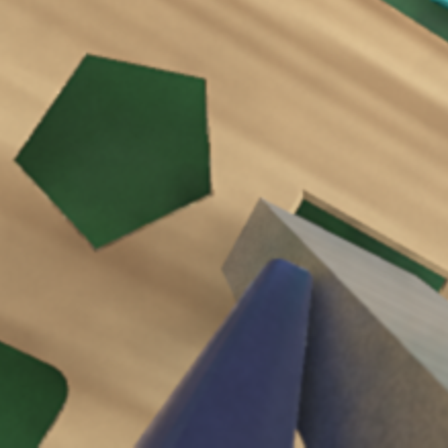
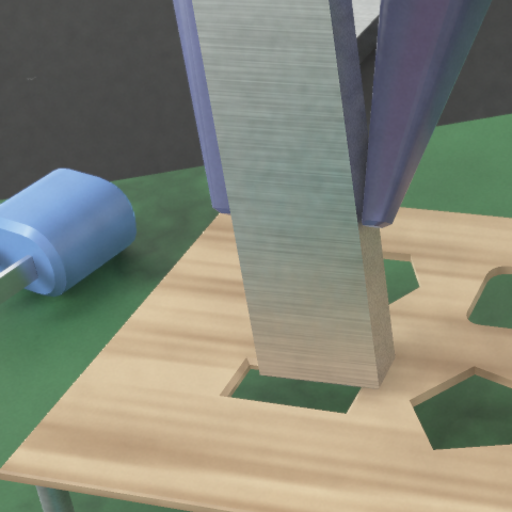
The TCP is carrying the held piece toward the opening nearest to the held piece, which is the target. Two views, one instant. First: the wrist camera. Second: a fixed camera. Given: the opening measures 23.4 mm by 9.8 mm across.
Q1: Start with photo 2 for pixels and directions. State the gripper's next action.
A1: Shift the held piece 6.2 mm to the left and 1.7 mm further from the camera. Then guide it straight in.
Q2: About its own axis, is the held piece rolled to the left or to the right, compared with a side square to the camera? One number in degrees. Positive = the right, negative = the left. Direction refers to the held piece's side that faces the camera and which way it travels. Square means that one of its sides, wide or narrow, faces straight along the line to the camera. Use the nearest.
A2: -26
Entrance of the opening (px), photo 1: [361, 276]
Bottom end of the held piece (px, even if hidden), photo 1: [319, 270]
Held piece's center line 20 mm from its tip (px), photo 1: [363, 317]
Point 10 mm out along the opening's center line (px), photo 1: [384, 296]
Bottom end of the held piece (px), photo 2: [328, 371]
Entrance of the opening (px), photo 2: [295, 384]
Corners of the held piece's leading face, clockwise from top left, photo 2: [283, 354], [387, 366], [375, 388], [269, 376]
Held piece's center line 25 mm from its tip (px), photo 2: [311, 255]
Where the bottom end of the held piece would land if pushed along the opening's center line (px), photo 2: [330, 384]
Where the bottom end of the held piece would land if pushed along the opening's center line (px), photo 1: [314, 264]
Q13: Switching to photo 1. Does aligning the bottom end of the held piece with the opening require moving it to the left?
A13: No
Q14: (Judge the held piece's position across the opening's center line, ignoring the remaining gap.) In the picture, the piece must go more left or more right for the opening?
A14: More right
